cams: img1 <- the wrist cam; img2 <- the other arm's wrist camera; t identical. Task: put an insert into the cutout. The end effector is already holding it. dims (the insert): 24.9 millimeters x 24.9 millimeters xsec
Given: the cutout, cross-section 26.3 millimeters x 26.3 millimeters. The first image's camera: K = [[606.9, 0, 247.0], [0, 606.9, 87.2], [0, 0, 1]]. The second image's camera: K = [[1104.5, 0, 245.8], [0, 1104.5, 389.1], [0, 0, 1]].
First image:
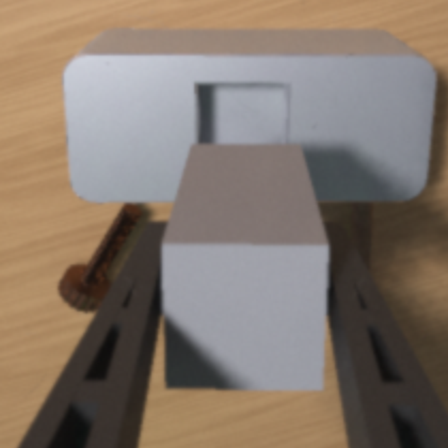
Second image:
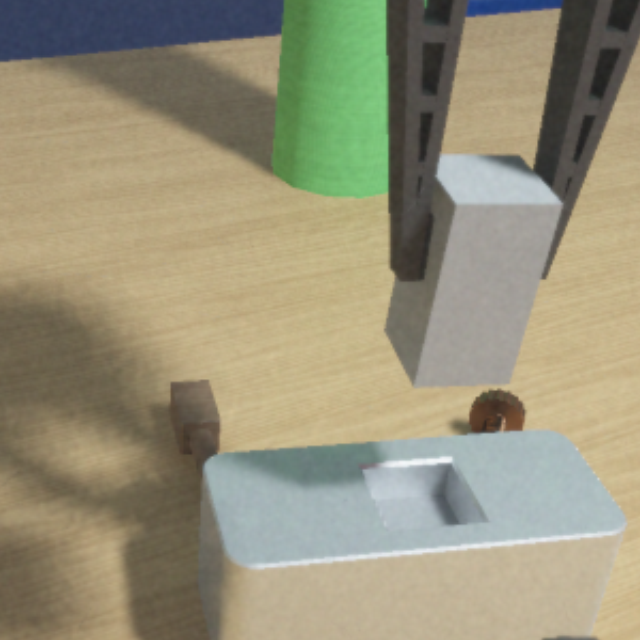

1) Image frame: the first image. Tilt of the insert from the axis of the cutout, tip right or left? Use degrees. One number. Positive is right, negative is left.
2
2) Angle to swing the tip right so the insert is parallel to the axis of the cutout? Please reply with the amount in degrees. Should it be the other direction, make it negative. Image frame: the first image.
-2
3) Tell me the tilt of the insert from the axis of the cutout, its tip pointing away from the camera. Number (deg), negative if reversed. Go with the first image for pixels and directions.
3
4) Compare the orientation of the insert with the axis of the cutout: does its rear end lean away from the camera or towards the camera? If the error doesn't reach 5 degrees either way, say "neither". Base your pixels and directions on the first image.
neither
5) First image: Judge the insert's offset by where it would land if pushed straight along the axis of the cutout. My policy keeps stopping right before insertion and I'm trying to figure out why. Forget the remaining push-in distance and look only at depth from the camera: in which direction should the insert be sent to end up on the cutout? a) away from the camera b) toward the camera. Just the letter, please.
b
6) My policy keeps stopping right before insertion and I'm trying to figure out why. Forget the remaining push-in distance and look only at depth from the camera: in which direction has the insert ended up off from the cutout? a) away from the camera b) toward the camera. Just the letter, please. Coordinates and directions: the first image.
a
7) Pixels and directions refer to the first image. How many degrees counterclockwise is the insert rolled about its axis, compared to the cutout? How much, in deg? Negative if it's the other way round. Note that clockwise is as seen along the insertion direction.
0
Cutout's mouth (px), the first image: [242, 127]
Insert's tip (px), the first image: [245, 195]
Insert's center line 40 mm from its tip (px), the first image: [244, 287]
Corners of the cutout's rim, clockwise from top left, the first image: [197, 85], [287, 85], [285, 168], [198, 168]
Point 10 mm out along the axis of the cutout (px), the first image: [243, 139]
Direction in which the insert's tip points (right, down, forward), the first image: [0.00, -0.21, 0.98]
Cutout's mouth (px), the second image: [421, 492]
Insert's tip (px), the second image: [445, 356]
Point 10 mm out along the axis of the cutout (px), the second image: [427, 463]
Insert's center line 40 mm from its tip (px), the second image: [480, 214]
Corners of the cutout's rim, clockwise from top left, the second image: [362, 466], [451, 459], [485, 520], [390, 528]
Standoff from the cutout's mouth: 42 mm
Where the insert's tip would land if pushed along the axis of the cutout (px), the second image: [420, 488]
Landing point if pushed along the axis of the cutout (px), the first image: [241, 133]
